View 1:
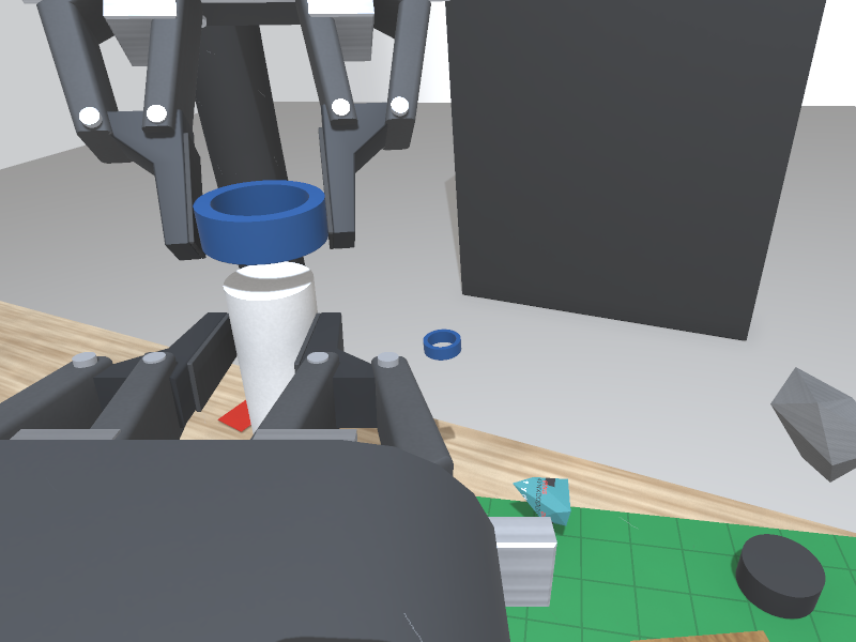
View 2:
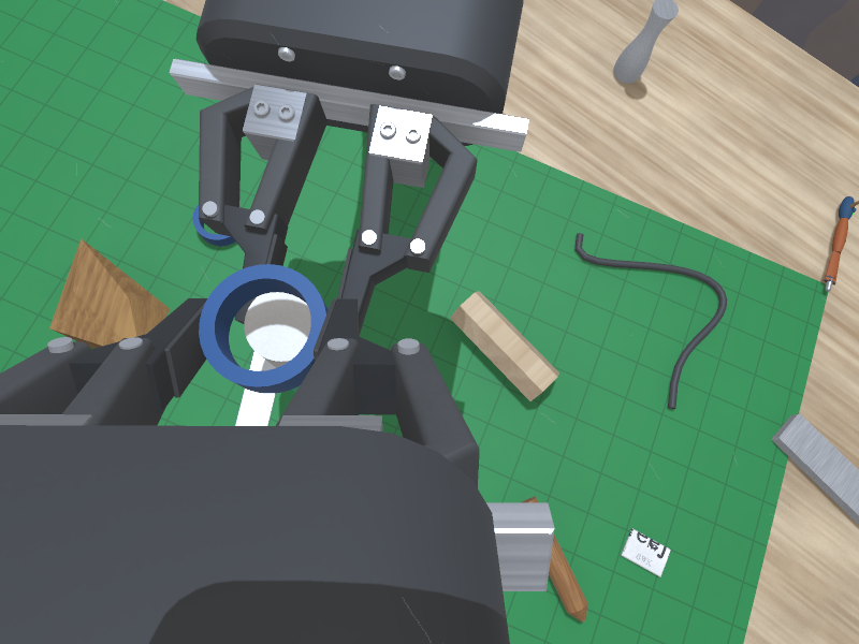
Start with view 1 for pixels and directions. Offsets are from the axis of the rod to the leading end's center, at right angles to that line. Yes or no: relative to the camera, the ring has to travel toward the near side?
Yes
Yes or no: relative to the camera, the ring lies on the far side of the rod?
Yes
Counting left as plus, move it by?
0.9 mm
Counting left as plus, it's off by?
-0.9 mm
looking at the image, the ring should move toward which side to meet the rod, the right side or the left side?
the left side
